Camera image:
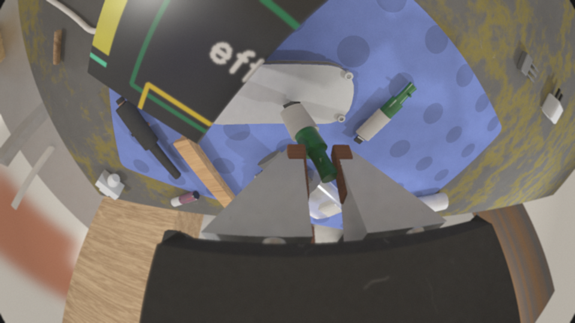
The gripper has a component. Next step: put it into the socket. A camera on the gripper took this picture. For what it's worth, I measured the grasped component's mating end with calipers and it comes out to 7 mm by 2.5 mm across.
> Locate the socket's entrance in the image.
(295, 103)
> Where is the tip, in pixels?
(288, 104)
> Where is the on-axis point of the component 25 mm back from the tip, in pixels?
(301, 126)
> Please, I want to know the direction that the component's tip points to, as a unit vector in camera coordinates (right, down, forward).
[-0.28, -0.68, 0.68]
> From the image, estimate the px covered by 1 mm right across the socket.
1.6
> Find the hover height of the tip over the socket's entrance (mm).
0.9 mm
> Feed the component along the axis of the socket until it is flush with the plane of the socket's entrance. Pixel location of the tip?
(288, 103)
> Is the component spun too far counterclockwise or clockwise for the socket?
Counterclockwise
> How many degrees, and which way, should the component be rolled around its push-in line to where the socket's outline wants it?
19° clockwise.
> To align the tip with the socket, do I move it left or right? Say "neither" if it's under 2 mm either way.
right
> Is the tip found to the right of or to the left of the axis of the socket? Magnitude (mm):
left, 4.4 mm
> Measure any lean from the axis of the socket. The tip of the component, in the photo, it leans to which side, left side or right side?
left
